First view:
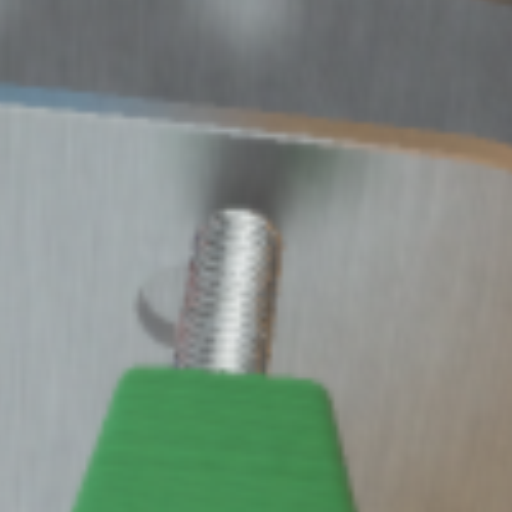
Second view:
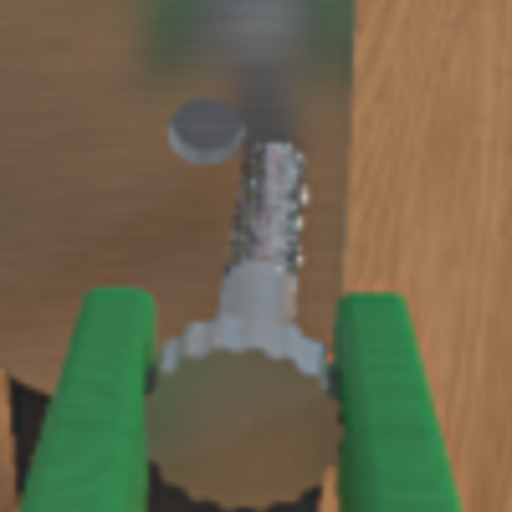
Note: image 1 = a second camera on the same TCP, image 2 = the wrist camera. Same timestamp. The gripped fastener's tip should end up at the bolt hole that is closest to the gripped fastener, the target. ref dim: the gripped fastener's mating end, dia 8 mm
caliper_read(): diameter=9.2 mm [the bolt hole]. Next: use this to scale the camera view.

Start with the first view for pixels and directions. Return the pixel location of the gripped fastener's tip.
[237, 245]
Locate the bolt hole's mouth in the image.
[187, 308]
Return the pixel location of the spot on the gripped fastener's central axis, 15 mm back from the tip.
[222, 350]
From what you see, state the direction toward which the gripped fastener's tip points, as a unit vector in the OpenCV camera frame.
[0.04, -0.64, 0.77]
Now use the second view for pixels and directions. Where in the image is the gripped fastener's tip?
[274, 170]
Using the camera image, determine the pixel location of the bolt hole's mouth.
[205, 131]
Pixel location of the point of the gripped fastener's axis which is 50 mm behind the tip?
[243, 408]
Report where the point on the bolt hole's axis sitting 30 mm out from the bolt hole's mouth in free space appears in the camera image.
[196, 253]
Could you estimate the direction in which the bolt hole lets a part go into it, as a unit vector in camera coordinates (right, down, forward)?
[0.00, -0.35, 0.94]
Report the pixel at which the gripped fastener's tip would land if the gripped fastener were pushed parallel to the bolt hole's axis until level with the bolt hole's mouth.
[273, 161]
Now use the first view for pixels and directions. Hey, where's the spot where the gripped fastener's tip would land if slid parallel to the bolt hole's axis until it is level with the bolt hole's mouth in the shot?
[240, 231]
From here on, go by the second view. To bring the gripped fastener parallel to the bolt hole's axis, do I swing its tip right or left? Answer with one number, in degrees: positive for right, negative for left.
-3.7
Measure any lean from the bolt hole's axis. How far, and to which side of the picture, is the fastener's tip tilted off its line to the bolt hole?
3.7° to the right
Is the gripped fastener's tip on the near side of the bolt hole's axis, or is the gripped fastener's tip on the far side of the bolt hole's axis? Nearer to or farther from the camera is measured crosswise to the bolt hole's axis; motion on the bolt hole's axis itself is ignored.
Far side
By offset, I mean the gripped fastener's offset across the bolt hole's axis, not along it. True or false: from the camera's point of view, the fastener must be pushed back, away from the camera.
False
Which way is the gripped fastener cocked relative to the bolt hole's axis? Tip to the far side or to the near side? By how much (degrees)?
0.0°
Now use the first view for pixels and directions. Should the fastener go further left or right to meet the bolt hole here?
left
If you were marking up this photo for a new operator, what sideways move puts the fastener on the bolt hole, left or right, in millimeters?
Left, 3.4 mm
